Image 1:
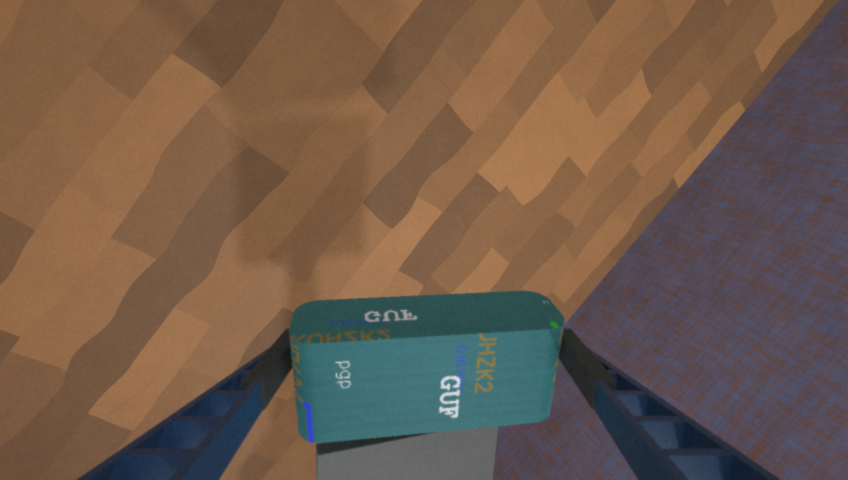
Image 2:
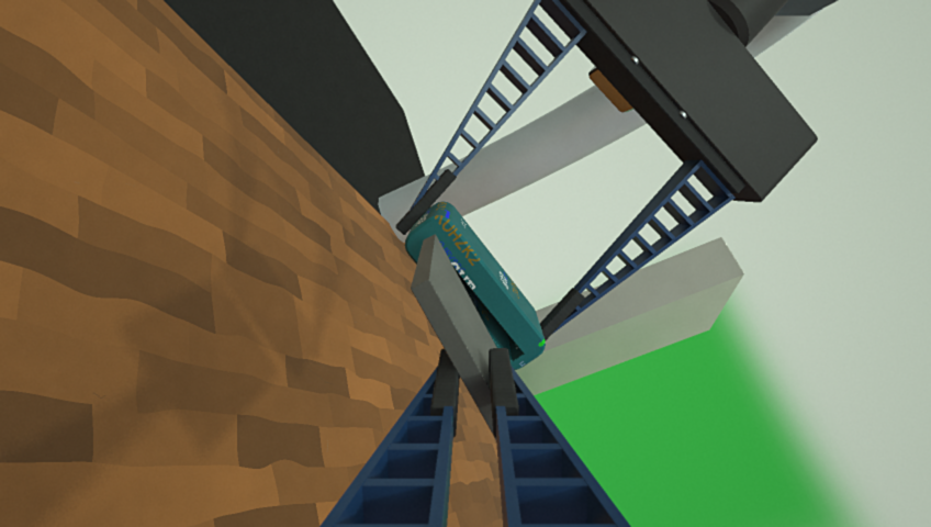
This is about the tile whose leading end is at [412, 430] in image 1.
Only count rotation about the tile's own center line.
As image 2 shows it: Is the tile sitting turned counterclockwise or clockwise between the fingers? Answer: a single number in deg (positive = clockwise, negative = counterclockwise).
-27
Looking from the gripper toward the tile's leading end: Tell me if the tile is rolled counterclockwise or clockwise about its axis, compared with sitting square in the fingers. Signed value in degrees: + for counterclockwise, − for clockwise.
+27
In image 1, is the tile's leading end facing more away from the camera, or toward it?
toward
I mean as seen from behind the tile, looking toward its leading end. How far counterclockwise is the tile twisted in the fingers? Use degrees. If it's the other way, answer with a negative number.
+27
